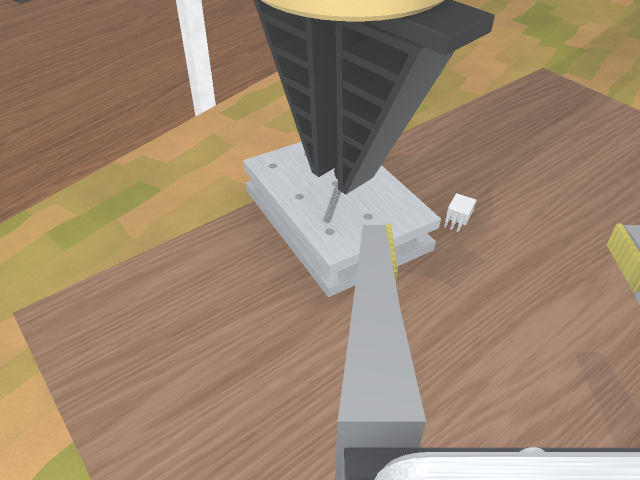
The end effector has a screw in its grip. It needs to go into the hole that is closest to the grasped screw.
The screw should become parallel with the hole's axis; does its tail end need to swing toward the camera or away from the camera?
toward
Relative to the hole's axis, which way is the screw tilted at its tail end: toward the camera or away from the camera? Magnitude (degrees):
away, 14°
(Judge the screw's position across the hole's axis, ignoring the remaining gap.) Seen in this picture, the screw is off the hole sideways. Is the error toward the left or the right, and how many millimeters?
Toward the left, 1.9 mm
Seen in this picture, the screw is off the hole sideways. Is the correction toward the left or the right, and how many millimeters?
Toward the right, 1.9 mm
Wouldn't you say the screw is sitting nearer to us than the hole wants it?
No
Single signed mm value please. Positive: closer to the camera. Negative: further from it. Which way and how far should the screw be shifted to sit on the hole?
3.6
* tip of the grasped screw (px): x=326, y=221
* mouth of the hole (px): x=330, y=231
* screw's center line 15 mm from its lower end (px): x=336, y=194
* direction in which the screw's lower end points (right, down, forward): [-0.31, 0.82, 0.49]
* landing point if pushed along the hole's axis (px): x=326, y=226
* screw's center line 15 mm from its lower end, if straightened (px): x=326, y=196
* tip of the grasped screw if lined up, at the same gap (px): x=330, y=226
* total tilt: 22°
